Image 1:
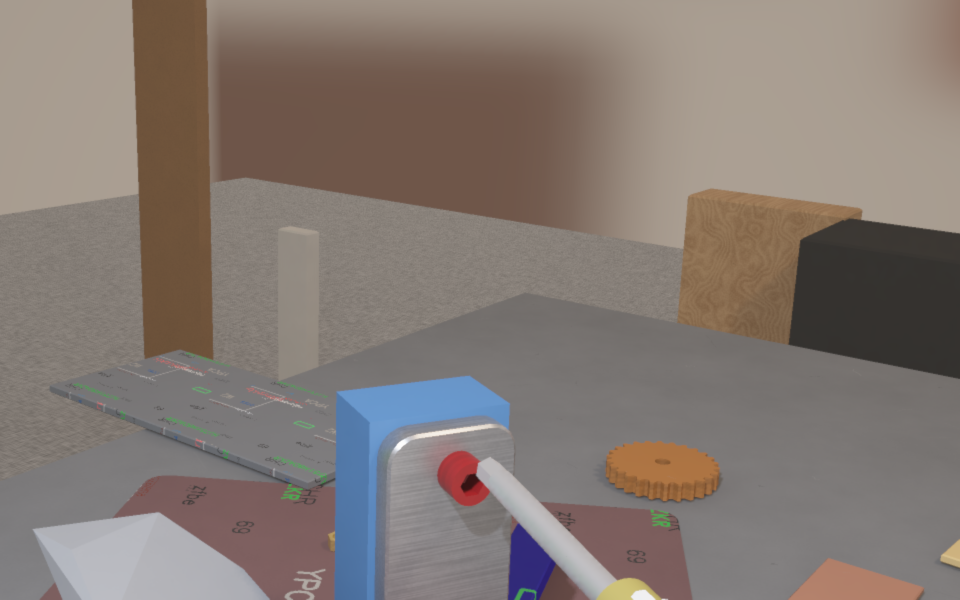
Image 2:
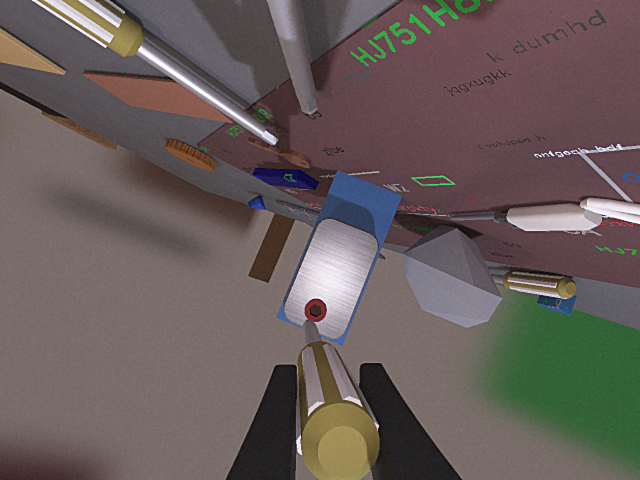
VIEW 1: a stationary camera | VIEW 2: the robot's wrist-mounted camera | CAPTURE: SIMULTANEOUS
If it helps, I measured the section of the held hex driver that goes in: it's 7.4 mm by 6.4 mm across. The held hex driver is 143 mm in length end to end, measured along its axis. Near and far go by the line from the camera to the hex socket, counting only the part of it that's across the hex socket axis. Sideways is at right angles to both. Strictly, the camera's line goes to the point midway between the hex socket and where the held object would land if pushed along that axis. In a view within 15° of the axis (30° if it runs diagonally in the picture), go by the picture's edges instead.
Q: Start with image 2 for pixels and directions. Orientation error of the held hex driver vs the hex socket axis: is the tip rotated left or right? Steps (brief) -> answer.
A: Tip at (309, 325)
50 mm back along its center line: (314, 343)
If it were straight, that would be at (303, 338)
The difference has a component of 10.6 px right
At about 2.33 px/mm, that's 10.6 / 2.33 = 4.5 mm
Its back end leans asin(4.5 / 50) = 5° that way, so its tip points left
Final answer: Left

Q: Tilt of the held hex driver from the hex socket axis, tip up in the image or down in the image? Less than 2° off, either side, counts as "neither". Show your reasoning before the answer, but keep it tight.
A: Tip at (309, 325)
50 mm back along its center line: (314, 343)
If it were straight, that would be at (303, 338)
The difference has a component of 5.4 px down in the image
At about 2.4 px/mm, that's 5.4 / 2.4 = 2.3 mm
Its back end leans asin(2.3 / 50) = 3° that way, so its tip points up in the image
Final answer: Up

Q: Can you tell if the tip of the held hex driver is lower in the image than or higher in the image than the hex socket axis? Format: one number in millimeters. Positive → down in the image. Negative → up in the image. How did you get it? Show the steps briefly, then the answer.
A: Tip at (309, 325), hex socket at (315, 310)
Gap along the axis ≈ 8.1 mm
Pushed straight in, it lands at (309, 323)
Its miss has a component of 12.8 px down in the image
Scale that way ≈ 1.75 px/mm
Offset = 12.8 / 1.75 = 7.3 mm
Final answer: 7.3

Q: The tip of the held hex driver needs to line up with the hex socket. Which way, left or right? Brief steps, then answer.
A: Tip at (309, 325), hex socket at (315, 310)
Gap along the axis ≈ 8.1 mm
Pushed straight in, it lands at (309, 323)
Its miss has a component of 5.7 px left
Scale that way ≈ 1.71 px/mm
Offset = 5.7 / 1.71 = 3.3 mm
Final answer: Right

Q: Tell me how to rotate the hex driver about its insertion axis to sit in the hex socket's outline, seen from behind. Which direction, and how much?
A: Clockwise, 23 degrees

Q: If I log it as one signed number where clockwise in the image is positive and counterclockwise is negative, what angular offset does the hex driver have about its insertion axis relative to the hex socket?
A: -23°
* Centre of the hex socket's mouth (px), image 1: (472, 484)
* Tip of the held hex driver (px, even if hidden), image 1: (487, 468)
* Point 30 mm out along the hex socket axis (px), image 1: (522, 527)
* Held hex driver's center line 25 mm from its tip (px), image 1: (521, 504)
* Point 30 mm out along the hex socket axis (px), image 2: (313, 315)
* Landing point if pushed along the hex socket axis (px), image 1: (474, 458)

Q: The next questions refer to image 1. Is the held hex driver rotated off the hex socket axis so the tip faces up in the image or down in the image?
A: Up

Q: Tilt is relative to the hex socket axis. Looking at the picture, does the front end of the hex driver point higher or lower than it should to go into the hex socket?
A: higher
